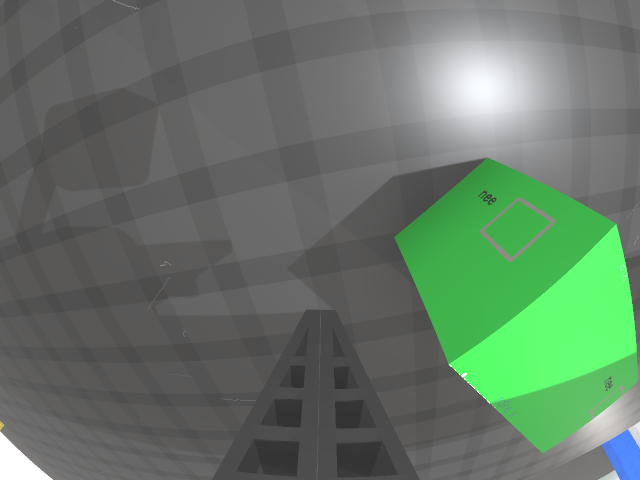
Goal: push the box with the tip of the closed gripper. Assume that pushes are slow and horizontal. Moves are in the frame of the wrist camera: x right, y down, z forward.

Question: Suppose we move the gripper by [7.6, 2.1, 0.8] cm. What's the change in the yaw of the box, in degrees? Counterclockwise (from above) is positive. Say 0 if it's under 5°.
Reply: 0

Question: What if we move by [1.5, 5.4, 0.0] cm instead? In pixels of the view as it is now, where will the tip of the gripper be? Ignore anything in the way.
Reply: [369, 474]

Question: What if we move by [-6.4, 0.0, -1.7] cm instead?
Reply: [76, 318]
